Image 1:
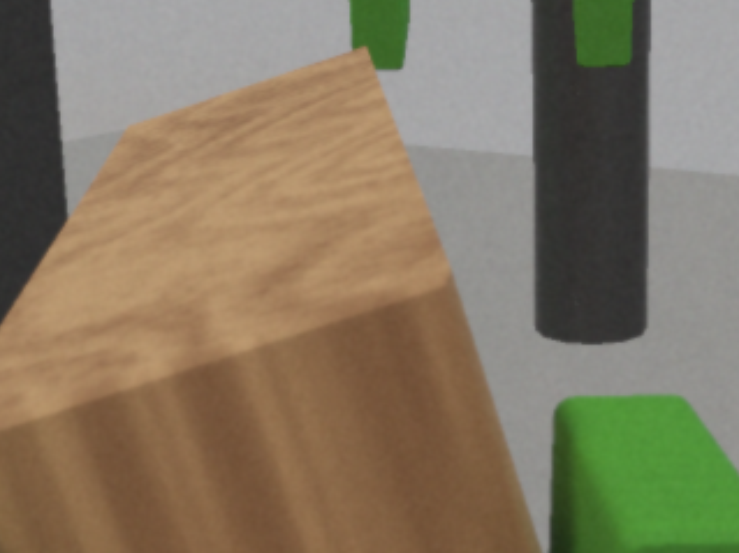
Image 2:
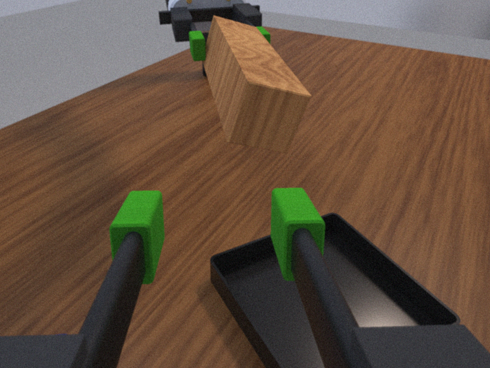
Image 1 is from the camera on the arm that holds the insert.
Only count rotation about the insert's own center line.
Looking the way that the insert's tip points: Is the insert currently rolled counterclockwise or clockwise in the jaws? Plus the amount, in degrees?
counterclockwise, 18 degrees
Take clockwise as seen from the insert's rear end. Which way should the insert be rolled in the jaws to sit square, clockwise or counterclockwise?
clockwise
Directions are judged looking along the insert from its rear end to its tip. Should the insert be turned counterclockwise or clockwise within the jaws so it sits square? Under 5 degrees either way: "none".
clockwise
